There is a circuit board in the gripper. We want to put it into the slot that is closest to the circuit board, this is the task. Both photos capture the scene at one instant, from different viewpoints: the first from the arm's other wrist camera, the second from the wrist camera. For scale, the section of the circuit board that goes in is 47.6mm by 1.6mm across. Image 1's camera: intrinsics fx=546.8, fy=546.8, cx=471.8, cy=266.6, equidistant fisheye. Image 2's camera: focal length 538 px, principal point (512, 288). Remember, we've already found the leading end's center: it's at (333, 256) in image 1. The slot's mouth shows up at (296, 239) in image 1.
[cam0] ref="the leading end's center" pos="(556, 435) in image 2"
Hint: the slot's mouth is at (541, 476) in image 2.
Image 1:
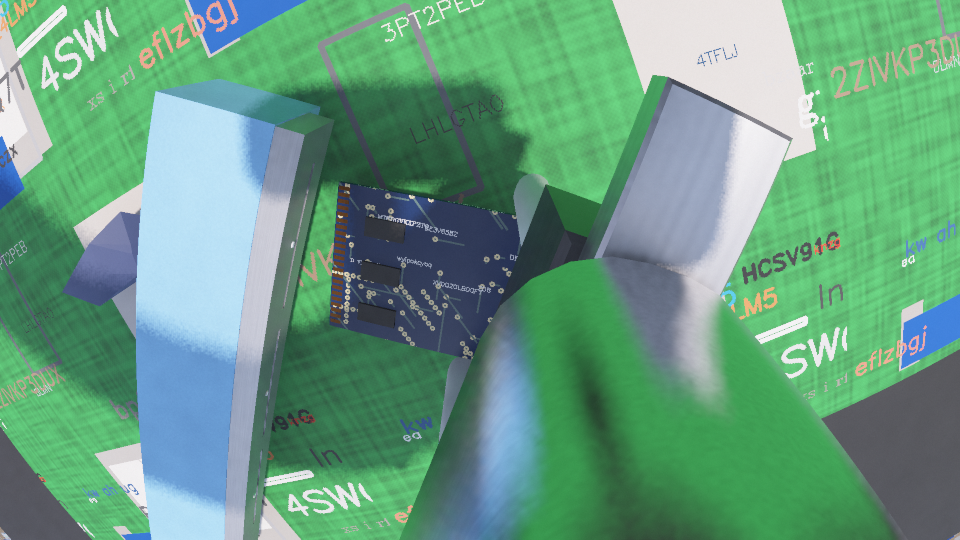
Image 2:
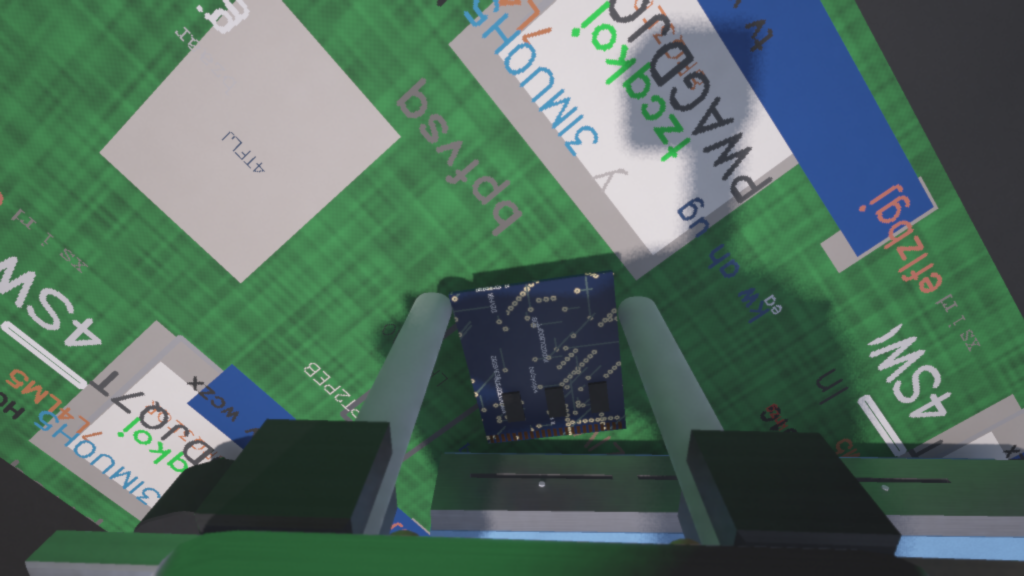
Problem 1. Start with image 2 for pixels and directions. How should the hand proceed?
Tilt the circuit board's tail end 9° right and 10° to the far side, pivoting on its leading end. Shift the circuit board 5 mm left and 9 mm to the near side. Then push it straight in.
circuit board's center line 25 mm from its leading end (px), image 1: (409, 273)
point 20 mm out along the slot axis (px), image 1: (359, 260)
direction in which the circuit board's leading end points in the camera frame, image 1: [-0.97, -0.21, 0.12]
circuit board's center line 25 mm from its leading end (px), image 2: (546, 379)
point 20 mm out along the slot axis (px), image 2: (543, 426)
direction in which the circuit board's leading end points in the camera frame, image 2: [0.17, 0.85, 0.50]
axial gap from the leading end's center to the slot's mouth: 11 mm
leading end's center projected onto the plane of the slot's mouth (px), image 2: (555, 460)
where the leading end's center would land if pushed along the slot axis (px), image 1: (302, 245)

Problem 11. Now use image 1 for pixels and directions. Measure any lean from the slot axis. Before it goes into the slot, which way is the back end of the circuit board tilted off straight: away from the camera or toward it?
The back end is tilted 12° toward the camera.

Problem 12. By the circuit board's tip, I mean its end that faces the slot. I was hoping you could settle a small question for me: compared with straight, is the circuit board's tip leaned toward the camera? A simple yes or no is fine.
No

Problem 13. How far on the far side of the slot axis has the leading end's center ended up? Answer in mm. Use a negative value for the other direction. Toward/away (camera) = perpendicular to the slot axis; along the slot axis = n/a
10

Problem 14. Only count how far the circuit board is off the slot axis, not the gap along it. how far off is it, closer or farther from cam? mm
farther, 10 mm
